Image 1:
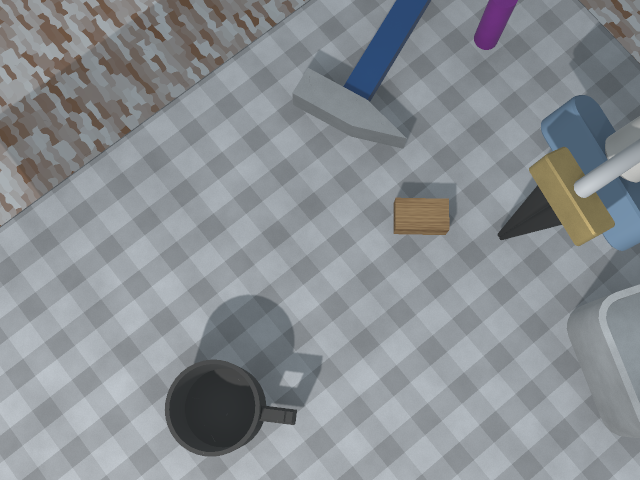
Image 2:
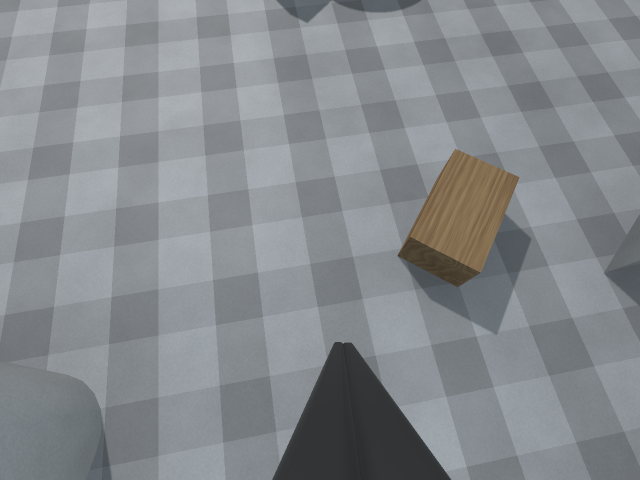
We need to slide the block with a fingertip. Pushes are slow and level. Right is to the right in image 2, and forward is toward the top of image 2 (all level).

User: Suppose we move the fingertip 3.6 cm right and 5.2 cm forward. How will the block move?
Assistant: It slides, and turns clockwise by about 15° (seen from above).

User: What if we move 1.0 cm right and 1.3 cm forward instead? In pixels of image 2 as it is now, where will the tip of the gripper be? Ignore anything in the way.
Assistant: (367, 312)
